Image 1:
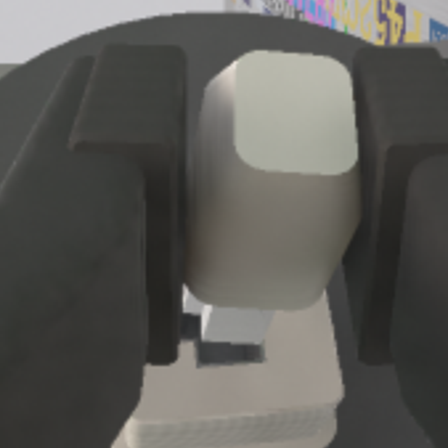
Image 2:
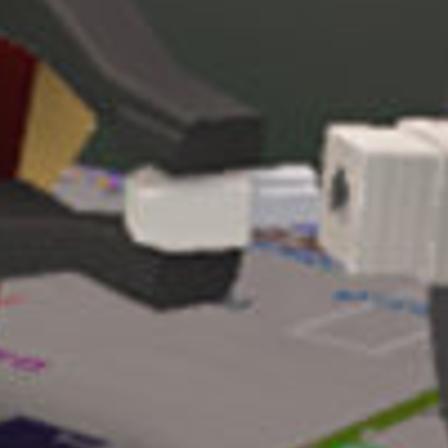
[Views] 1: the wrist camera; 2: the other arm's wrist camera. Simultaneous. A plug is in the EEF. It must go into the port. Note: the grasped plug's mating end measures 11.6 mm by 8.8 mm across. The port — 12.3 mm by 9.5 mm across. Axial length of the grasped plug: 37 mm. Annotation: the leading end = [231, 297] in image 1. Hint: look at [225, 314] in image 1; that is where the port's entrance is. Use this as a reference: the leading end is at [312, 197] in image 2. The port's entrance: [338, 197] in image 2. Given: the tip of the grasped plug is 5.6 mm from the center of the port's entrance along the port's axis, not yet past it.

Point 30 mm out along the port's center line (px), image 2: [193, 192]
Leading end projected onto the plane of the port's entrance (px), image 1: [227, 314]
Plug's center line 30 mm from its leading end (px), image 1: [280, 153]

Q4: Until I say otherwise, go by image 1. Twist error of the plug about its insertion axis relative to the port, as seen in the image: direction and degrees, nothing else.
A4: clockwise 8°

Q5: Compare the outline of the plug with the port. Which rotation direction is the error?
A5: Clockwise

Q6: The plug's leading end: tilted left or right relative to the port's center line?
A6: Left

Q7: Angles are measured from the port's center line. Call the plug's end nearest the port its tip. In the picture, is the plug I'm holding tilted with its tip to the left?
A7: Yes
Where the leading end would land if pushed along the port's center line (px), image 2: [338, 198]
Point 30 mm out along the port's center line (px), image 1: [250, 200]
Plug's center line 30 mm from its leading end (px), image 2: [165, 205]

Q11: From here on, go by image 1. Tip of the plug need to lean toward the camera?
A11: No
